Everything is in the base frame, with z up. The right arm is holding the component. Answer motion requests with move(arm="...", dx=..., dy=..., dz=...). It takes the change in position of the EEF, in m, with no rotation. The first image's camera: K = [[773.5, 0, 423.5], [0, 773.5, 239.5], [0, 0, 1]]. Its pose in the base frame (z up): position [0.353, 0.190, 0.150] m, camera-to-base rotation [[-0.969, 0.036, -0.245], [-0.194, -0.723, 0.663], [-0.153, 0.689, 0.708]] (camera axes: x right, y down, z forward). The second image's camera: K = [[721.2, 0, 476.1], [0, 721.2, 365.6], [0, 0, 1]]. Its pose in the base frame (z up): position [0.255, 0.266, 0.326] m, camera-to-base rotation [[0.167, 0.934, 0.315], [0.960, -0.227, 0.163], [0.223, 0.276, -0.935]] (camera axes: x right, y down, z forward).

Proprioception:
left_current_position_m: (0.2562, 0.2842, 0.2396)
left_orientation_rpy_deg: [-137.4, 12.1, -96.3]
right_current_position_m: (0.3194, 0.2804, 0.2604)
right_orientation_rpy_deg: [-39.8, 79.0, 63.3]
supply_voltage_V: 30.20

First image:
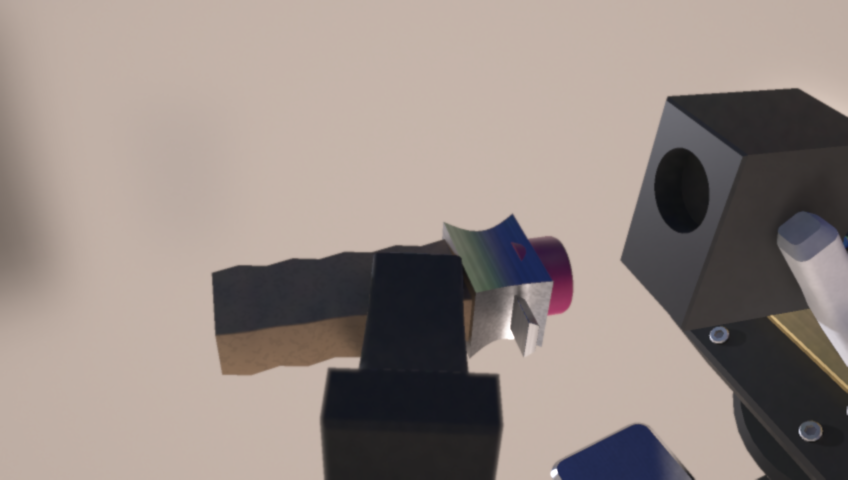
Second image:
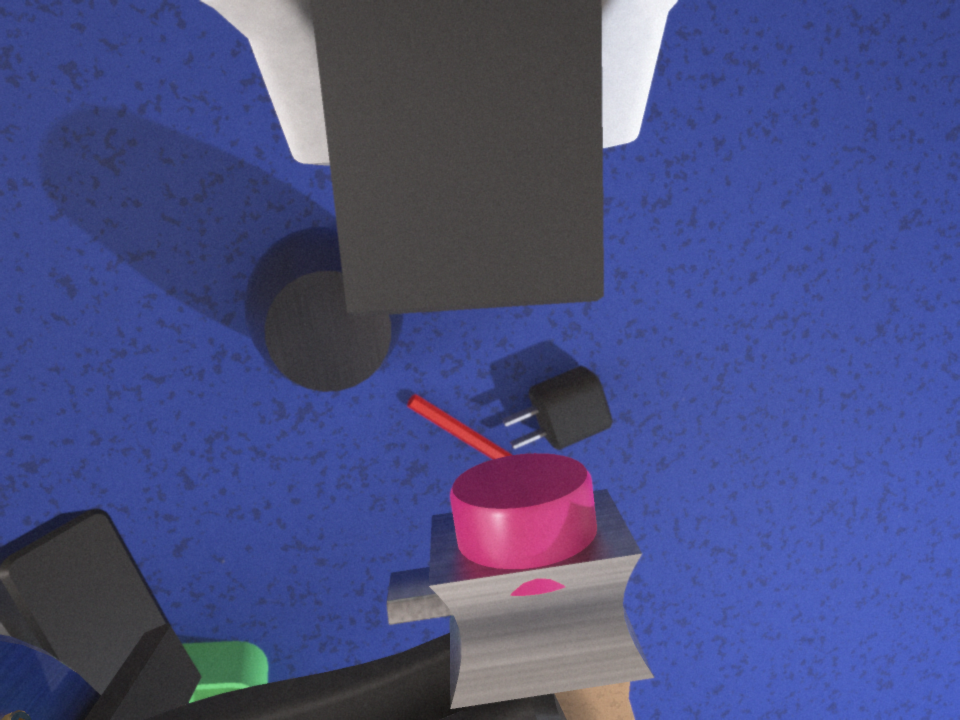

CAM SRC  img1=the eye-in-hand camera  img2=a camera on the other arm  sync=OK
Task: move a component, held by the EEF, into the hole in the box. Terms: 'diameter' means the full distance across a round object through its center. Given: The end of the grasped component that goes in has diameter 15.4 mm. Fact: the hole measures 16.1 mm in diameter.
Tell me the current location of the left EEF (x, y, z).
(0.2562, 0.2842, 0.2396)
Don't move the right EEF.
move(arm="right", dx=0.0000, dy=0.0000, dz=0.0000)
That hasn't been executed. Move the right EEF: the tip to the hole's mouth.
move(arm="right", dx=-0.0200, dy=0.0029, dz=-0.0190)
